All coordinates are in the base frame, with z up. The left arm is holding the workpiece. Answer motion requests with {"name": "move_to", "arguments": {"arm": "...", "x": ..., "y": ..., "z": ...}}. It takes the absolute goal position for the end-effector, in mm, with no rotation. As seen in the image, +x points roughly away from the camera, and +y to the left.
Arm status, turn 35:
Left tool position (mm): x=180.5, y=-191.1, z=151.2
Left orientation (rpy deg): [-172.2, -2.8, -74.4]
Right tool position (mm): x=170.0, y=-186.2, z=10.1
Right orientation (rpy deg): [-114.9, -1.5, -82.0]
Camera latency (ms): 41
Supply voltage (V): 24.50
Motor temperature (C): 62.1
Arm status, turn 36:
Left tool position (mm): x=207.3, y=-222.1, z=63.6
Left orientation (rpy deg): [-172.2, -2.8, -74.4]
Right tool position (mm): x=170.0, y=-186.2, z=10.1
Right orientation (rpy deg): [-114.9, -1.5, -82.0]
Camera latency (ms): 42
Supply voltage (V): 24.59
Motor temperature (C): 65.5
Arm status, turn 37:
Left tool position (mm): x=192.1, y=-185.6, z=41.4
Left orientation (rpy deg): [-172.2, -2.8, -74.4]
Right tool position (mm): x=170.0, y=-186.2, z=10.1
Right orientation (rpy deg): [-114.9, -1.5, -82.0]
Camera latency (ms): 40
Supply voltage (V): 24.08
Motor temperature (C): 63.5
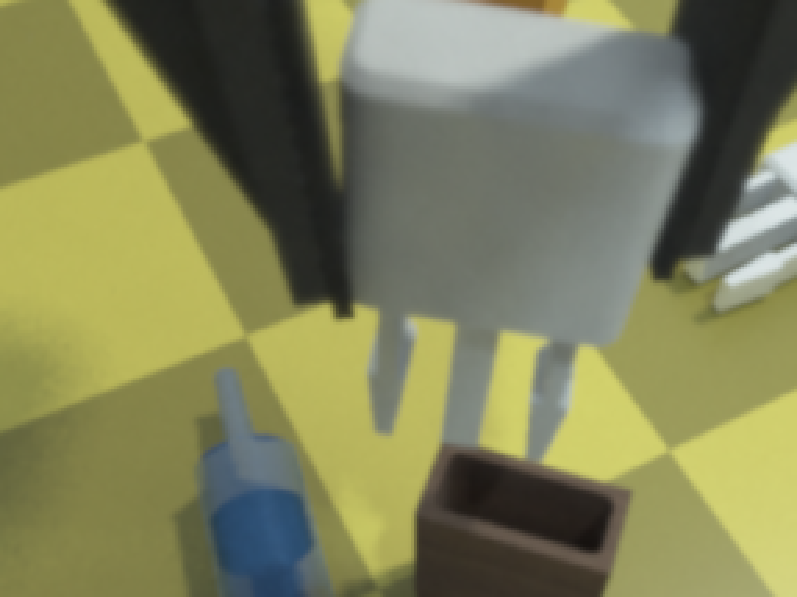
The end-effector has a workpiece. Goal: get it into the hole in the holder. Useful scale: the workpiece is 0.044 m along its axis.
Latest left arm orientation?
[-172.2, -2.8, -74.4]
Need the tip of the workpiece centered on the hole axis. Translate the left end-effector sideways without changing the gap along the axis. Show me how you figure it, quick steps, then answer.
Now at x=192.1, y=-185.6, z=41.4
Move by x=-0.1, y=-7.3, z=0.0
x: 192.1 - 0.1 = 192.0
y: -185.6 - 7.3 = -192.9
z: 41.4 + 0.0 = 41.4
=> {"name": "move_to", "arguments": {"arm": "left", "x": 192.0, "y": -192.9, "z": 41.4}}
